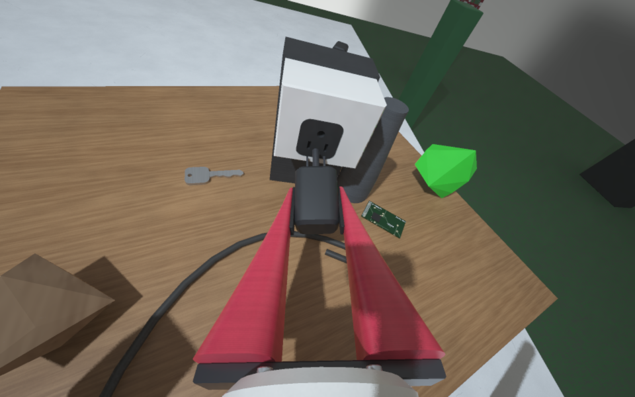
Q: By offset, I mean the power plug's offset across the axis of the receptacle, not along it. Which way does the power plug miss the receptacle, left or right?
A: left
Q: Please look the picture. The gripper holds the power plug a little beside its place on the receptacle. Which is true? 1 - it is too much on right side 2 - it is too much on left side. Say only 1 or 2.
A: 2
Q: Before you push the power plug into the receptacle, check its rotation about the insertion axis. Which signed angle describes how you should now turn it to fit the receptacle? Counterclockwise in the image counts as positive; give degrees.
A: -14°
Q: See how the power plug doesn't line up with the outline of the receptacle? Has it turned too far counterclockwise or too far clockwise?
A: counterclockwise
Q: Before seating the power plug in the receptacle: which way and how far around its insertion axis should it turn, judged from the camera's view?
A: clockwise 14°
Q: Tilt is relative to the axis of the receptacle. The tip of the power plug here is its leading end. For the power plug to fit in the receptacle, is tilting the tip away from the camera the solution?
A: Yes
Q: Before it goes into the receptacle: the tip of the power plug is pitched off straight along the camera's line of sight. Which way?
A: Toward the lens
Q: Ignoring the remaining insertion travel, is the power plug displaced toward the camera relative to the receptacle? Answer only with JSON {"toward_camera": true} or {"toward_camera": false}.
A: {"toward_camera": false}
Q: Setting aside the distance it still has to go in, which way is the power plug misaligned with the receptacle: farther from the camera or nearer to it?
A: Farther
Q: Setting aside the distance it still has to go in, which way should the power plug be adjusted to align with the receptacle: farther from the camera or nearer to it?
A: Nearer
